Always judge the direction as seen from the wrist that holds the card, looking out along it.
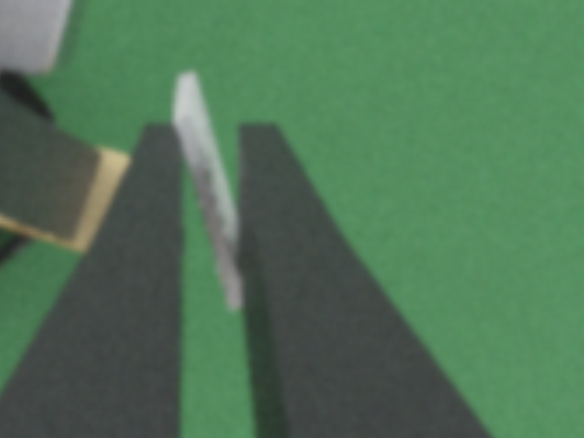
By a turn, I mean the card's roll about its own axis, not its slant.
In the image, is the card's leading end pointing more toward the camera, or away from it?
Away

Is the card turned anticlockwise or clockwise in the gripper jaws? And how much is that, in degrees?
16° anticlockwise
